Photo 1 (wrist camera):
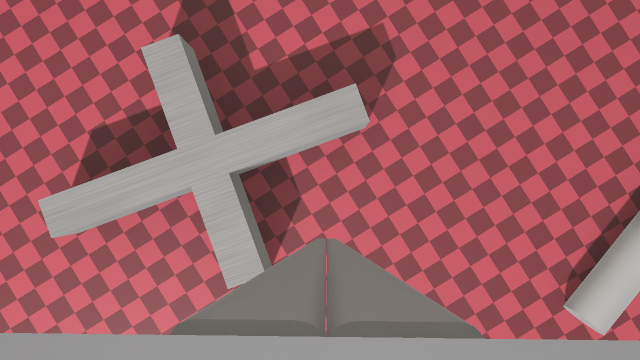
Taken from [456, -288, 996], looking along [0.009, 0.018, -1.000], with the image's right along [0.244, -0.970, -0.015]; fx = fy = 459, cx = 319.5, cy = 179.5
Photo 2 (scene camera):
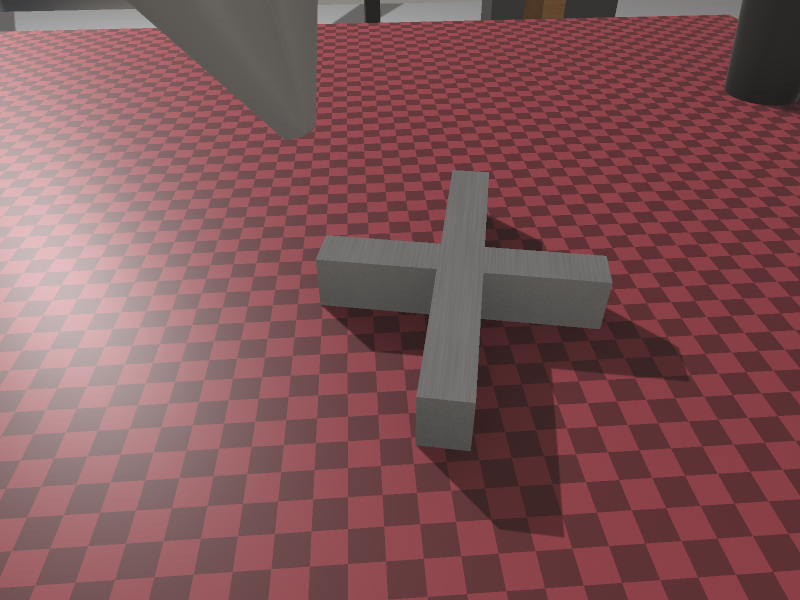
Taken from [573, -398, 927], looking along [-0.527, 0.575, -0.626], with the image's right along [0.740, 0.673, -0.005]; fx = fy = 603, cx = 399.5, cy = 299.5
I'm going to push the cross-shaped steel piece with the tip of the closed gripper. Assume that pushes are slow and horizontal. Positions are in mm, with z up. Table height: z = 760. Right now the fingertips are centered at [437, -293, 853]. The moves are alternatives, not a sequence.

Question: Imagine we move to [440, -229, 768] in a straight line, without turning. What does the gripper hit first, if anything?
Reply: The cross-shaped steel piece

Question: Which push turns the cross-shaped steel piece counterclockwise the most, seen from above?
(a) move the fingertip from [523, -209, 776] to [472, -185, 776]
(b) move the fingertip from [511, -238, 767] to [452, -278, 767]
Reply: (a)

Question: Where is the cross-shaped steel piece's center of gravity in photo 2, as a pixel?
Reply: [459, 281]

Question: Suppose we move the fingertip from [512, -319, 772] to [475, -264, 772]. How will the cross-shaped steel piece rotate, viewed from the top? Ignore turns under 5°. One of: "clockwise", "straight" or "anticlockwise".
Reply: straight

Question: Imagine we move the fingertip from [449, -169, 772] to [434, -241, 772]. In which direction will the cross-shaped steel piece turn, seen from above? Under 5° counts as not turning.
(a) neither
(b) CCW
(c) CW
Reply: b

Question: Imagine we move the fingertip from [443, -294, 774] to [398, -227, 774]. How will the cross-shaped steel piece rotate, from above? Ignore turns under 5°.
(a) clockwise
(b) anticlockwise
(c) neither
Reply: a

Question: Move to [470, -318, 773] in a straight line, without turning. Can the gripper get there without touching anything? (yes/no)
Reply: yes

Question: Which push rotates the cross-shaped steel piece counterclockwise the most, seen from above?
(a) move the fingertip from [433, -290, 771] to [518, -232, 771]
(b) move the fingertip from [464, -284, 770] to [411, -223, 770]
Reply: (a)

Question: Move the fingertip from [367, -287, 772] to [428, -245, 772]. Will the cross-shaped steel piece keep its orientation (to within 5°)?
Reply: Yes

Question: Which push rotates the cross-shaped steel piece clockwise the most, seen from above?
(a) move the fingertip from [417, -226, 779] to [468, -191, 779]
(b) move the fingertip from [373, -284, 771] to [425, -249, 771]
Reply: (a)
